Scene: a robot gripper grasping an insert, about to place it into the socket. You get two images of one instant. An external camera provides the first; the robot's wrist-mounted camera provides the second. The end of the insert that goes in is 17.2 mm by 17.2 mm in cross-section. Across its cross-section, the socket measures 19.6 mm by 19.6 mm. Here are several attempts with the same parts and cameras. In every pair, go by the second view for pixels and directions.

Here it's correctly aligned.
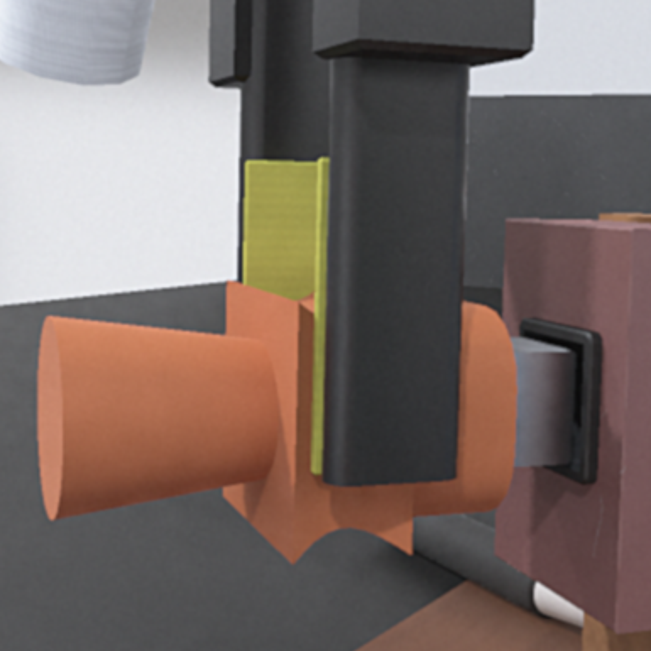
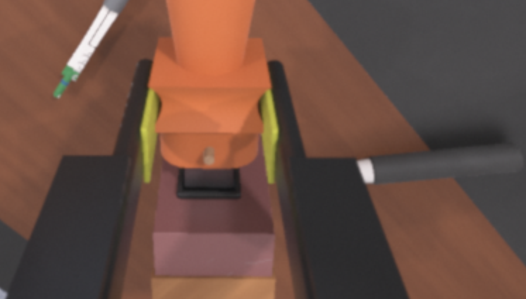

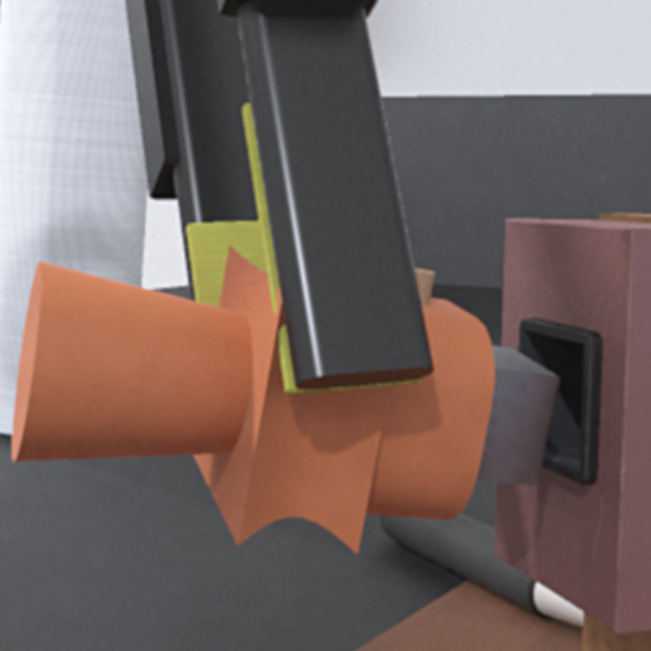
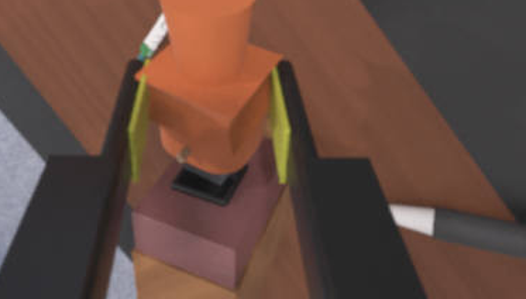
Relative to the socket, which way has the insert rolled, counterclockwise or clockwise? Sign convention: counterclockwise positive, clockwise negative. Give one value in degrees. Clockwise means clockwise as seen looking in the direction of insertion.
-7
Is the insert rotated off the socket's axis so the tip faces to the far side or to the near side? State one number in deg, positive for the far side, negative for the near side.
+8
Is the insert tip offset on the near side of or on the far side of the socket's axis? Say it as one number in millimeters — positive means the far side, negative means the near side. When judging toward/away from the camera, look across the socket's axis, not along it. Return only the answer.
+2.3
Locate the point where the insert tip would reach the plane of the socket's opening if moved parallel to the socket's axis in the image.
(213, 169)

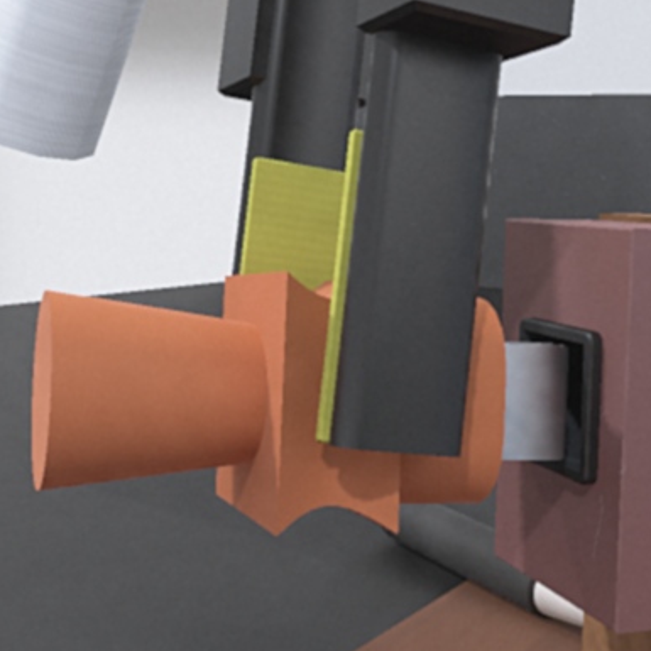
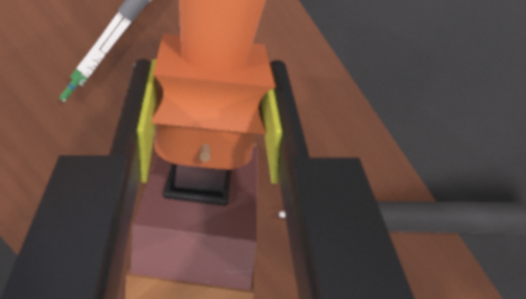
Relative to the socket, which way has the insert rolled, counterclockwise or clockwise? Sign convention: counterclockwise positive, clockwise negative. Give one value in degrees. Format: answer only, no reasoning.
+5
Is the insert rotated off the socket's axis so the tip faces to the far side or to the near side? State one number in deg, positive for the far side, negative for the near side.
+3
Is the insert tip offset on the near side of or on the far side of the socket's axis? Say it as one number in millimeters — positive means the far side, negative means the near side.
0.0
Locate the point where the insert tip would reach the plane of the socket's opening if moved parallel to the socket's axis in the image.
(199, 178)
